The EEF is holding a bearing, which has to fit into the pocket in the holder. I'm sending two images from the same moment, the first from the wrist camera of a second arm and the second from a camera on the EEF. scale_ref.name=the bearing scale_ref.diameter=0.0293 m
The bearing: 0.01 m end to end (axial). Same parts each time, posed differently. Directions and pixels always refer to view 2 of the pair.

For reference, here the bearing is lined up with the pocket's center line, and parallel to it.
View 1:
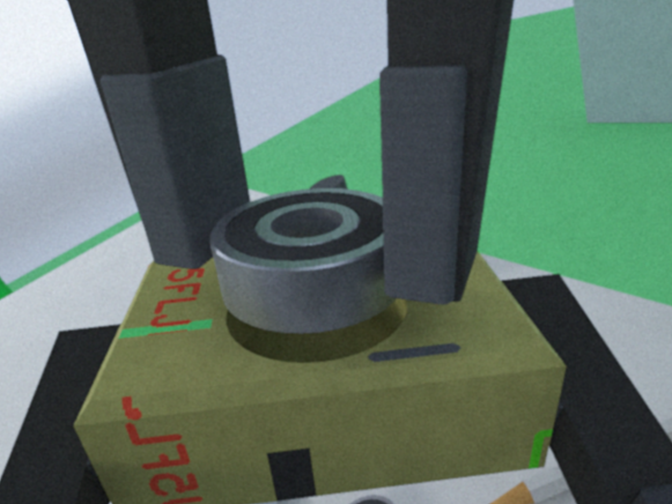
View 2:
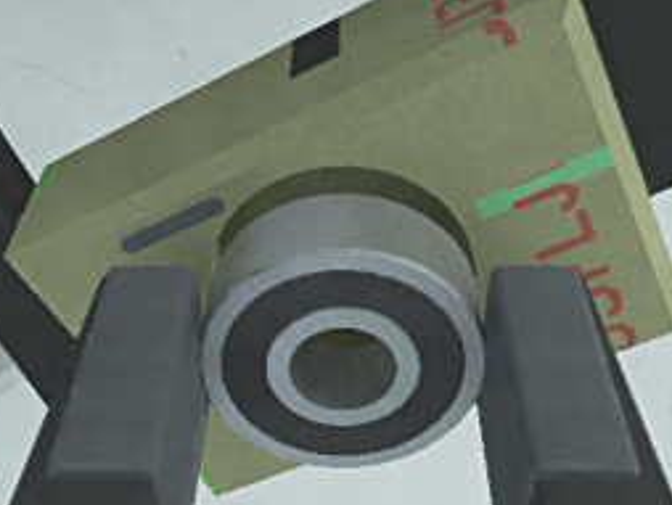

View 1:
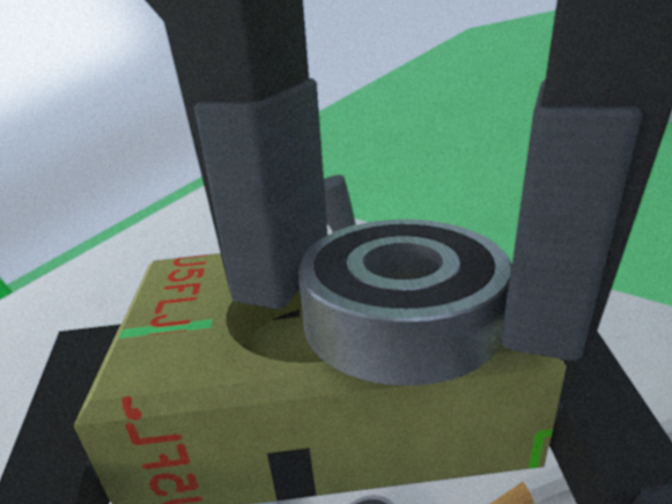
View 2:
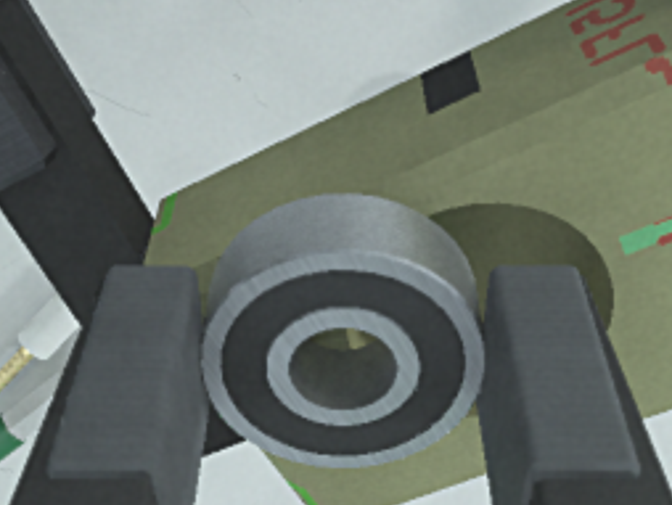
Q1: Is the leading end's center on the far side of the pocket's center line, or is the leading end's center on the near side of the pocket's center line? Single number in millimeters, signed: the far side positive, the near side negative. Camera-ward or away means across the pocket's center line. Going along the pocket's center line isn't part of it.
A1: -5
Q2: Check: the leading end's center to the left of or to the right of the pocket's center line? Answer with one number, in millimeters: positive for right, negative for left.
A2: -15
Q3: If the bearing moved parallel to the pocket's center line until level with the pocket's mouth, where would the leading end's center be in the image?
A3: [342, 301]

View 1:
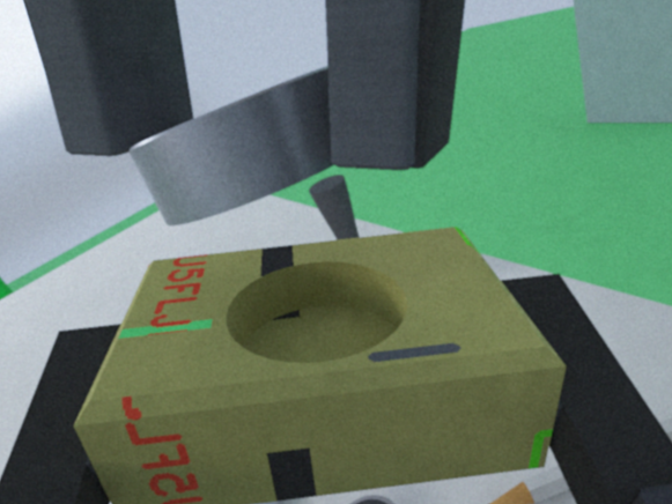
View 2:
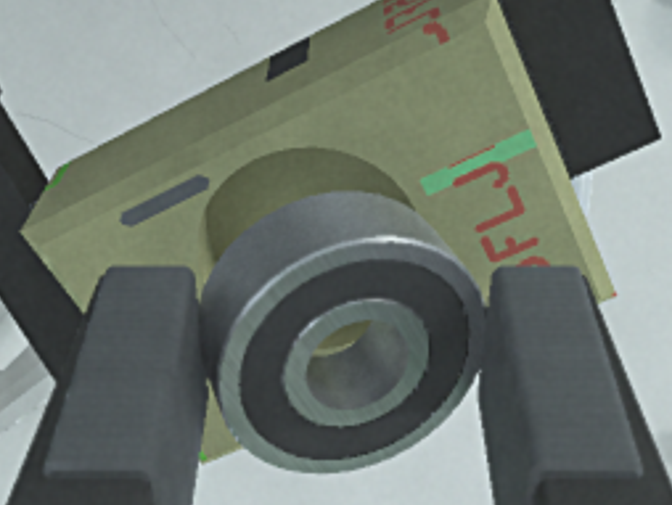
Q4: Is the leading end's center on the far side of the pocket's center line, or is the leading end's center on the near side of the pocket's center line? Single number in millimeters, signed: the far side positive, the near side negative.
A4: -5
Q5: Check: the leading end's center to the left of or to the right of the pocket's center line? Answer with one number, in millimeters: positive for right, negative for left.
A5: 2
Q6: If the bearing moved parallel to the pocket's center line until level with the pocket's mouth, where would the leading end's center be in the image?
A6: [330, 218]
